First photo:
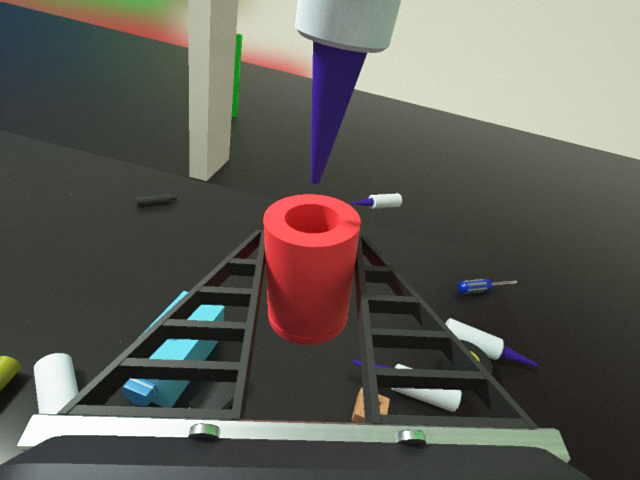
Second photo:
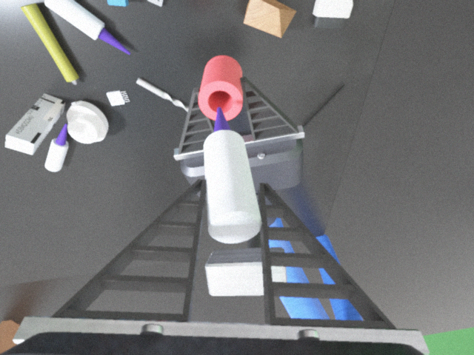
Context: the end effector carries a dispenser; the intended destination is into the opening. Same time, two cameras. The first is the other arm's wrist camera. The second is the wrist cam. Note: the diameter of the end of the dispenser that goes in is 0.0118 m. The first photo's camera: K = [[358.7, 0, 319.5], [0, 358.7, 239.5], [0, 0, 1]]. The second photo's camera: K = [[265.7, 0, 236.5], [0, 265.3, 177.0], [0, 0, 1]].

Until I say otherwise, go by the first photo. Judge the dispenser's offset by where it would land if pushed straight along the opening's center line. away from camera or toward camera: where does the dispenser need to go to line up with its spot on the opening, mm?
toward camera, 1.6 mm

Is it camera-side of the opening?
No.

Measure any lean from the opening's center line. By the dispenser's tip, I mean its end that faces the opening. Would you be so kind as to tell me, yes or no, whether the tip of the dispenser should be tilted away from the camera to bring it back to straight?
No

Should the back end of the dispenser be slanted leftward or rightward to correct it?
It should be slanted leftward.

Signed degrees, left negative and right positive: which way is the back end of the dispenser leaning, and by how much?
+7°

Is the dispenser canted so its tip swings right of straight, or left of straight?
Left
